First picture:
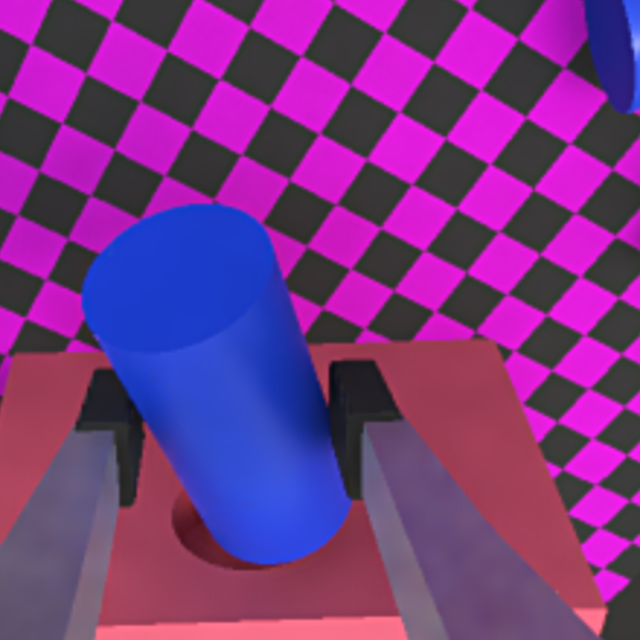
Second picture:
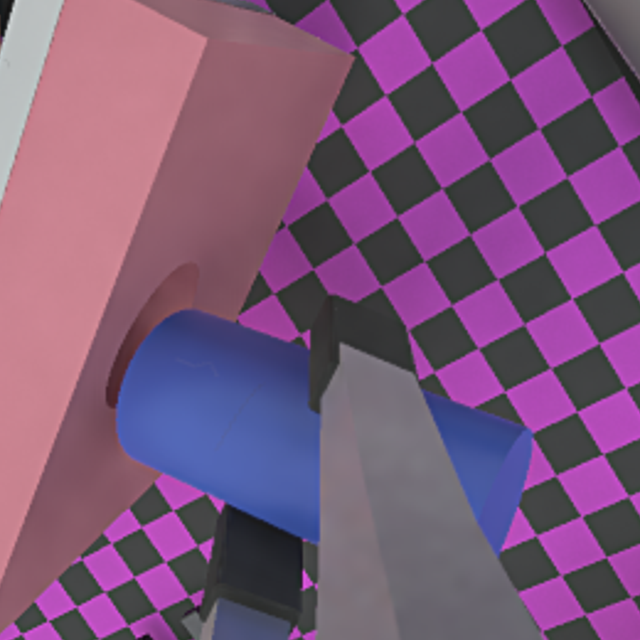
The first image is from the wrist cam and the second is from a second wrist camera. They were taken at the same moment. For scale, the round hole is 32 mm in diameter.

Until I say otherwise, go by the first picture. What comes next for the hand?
Swing the grasped rod's rear end 14.3° right and 15.3° away from the camera, pivoting on its tip. Move the grasped rod 6 mm left and 3 mm away from the camera. Then slide it straight in.

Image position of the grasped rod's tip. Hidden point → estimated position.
(277, 495)

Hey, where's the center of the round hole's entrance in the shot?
(248, 513)

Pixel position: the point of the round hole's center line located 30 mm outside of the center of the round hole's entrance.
(246, 398)

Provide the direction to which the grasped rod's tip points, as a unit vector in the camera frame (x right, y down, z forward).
[0.27, 0.59, 0.76]

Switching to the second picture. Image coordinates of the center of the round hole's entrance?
(154, 335)

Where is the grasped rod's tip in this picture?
(172, 386)

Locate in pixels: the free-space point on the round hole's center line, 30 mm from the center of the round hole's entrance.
(290, 412)

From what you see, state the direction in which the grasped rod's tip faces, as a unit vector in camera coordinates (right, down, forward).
[-0.86, -0.30, 0.41]

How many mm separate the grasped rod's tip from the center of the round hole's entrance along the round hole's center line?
8 mm

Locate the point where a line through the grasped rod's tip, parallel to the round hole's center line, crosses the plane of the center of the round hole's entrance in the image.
(136, 365)

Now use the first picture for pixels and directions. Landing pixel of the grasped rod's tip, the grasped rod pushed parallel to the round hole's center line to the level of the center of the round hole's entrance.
(277, 524)
